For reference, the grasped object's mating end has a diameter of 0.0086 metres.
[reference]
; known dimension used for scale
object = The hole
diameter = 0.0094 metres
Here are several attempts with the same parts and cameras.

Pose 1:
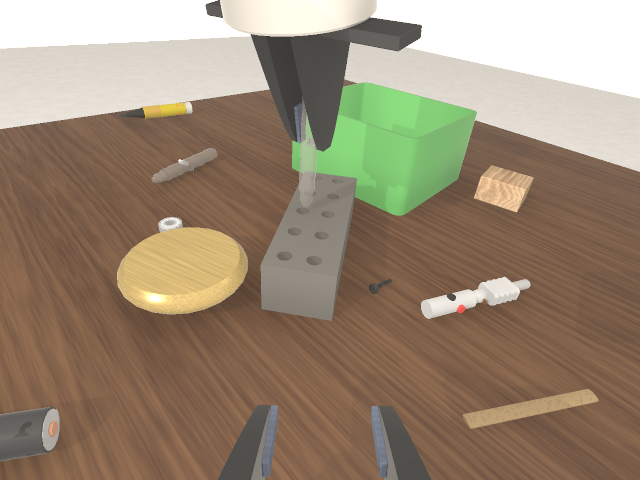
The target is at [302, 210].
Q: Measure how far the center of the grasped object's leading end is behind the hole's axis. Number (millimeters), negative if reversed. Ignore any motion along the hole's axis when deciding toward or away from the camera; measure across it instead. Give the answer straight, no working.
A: 0
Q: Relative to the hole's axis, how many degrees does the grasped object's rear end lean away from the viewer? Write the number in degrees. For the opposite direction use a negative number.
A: 0

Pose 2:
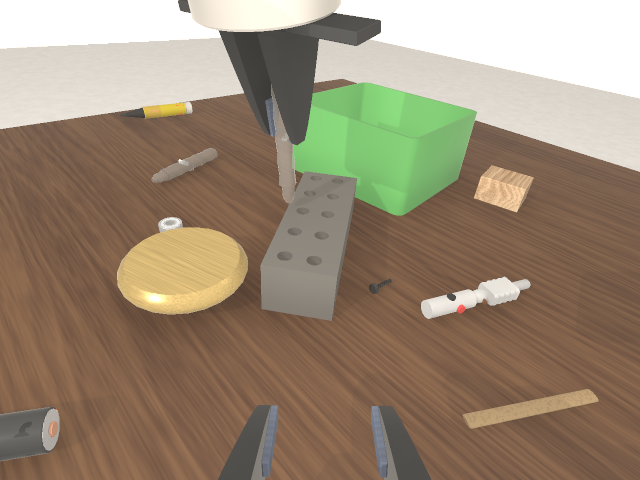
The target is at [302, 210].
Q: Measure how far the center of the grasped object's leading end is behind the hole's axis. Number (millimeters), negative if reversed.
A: 3
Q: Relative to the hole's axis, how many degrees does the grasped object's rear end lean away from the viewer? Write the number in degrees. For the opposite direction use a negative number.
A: 5

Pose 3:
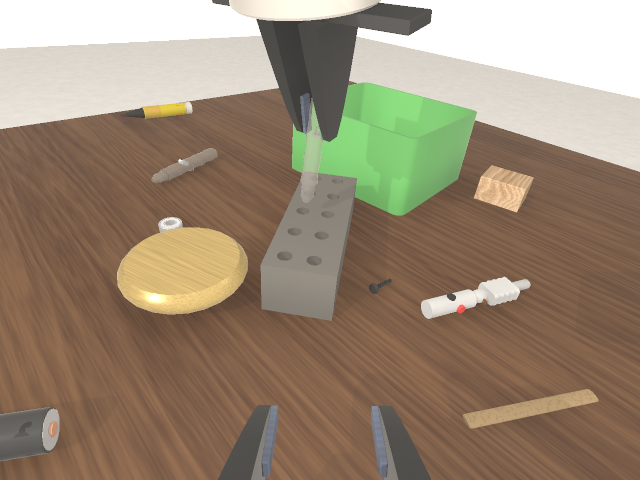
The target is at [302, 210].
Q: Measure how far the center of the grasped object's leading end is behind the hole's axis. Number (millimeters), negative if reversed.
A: -8
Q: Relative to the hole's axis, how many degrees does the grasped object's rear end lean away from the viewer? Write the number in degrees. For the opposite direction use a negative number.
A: 10
